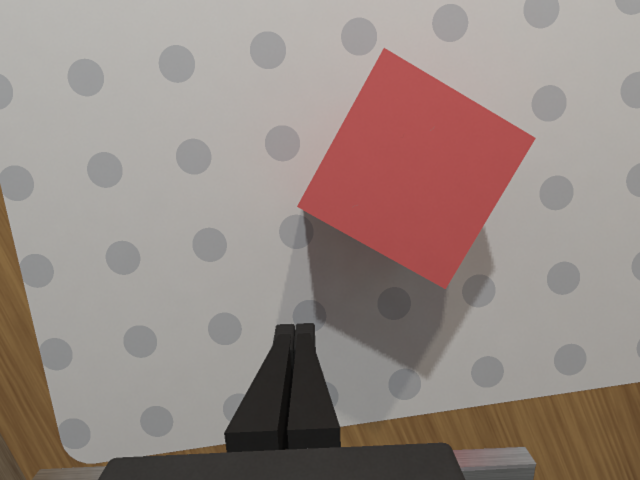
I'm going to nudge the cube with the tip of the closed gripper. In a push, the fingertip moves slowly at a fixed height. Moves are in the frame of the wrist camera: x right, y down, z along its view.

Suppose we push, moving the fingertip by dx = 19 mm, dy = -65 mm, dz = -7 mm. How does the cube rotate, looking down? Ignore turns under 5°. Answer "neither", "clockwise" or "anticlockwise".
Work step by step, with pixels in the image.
The push goes from (296, 341) to (341, 187).
In the image, it goes mostly up.
The center of mass is at (396, 177).
The push's line passes left of the center of mass.
Pushing up, left of the center of mass, turns it clockwise.
Answer: clockwise
